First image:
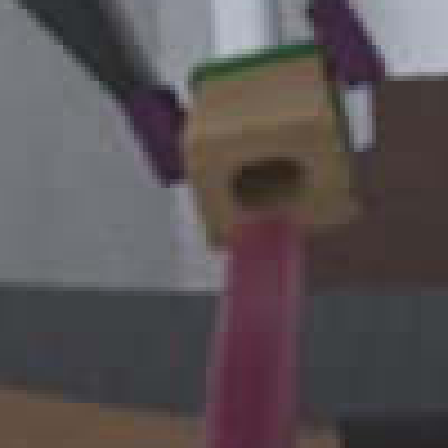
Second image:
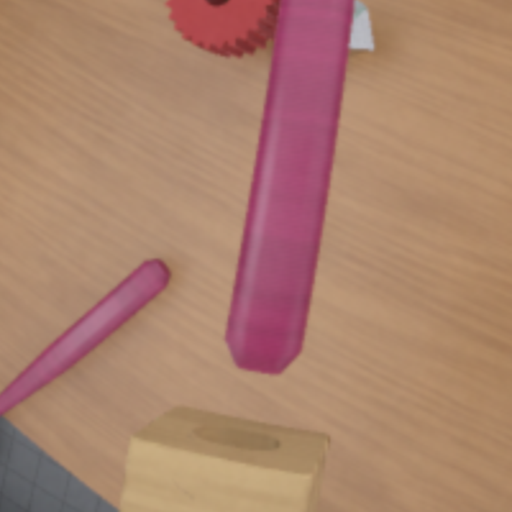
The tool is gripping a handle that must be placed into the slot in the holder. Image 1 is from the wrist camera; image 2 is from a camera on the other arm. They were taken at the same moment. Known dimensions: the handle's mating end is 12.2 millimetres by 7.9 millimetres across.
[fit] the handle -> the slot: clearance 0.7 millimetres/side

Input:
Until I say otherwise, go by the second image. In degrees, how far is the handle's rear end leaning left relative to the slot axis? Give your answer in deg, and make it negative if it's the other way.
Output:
-1

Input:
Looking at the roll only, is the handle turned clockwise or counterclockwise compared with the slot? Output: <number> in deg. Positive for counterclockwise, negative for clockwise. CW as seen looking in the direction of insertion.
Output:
6

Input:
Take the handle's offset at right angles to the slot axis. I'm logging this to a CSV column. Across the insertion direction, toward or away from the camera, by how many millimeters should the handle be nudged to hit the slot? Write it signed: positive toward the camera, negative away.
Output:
3.5

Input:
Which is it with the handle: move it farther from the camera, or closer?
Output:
Move it closer to the camera, 3.5 mm.

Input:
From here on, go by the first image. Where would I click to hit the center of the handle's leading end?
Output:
(267, 228)

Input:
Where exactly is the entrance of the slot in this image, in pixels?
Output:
(268, 184)

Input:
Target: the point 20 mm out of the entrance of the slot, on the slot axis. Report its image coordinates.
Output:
(267, 229)

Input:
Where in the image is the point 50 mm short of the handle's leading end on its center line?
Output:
(254, 380)

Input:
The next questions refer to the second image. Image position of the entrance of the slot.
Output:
(236, 437)

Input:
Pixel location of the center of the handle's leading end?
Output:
(258, 369)

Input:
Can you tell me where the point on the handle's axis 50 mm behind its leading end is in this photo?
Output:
(309, 58)

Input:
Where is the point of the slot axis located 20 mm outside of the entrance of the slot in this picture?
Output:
(256, 314)

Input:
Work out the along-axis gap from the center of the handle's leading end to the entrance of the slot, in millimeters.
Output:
10.8 mm

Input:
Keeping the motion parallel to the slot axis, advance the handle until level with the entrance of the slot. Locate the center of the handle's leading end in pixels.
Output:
(248, 432)

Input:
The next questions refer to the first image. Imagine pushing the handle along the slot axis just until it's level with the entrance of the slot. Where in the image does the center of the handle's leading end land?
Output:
(268, 204)
